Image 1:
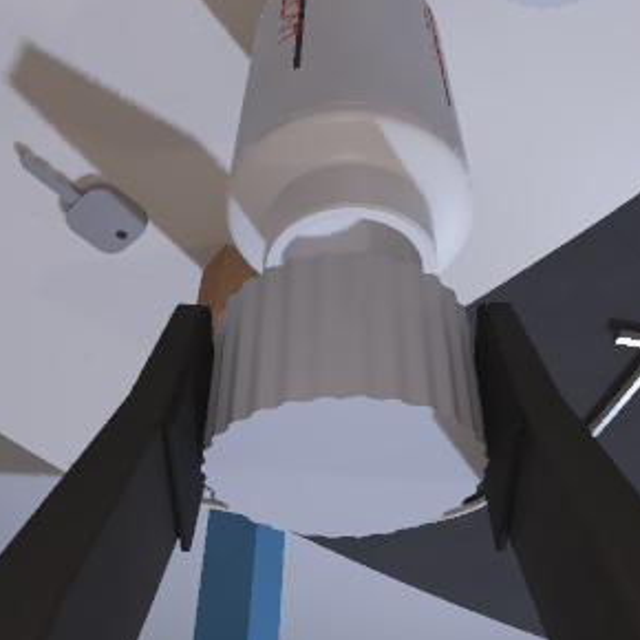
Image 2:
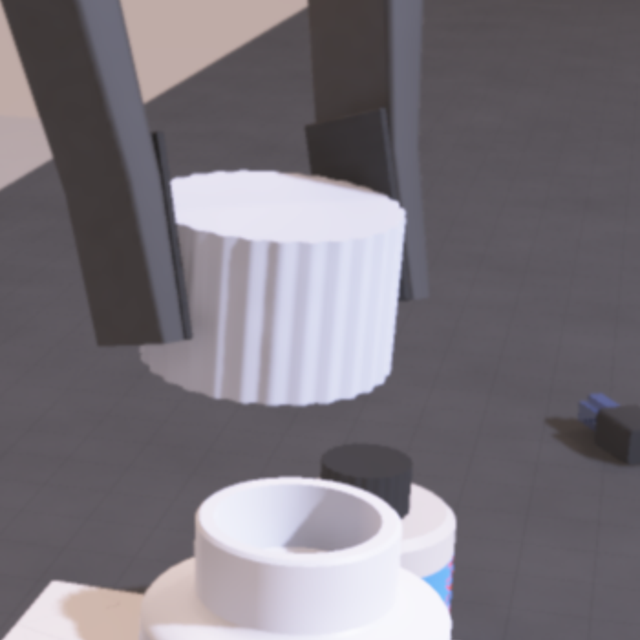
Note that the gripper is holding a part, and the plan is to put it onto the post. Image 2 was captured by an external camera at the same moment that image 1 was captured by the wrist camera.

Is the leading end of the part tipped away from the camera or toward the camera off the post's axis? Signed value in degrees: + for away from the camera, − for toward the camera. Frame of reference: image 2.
2
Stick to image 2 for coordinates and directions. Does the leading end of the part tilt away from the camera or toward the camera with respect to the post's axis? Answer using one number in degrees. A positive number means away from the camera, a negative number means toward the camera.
2
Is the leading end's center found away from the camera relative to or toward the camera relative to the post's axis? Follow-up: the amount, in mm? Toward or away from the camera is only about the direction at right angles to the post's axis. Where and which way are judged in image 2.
Away, 7 mm
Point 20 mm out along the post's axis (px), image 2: x=302, y=404
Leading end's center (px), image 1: x=342, y=339
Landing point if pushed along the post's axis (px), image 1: x=342, y=238
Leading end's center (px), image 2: x=264, y=357
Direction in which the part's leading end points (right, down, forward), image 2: [-0.05, 0.94, 0.34]
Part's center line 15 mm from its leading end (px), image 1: x=344, y=414
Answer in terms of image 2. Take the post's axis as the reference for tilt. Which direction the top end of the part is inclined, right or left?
It is inclined to the right.
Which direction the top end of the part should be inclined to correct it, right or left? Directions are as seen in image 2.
It should be inclined to the left.
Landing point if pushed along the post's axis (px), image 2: x=260, y=499
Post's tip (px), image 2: x=298, y=517
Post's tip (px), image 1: x=350, y=273
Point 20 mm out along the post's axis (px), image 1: x=351, y=350
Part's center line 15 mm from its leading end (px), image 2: x=271, y=270
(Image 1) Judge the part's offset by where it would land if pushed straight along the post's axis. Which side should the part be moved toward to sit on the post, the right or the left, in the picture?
right
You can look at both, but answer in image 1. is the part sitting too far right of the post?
no
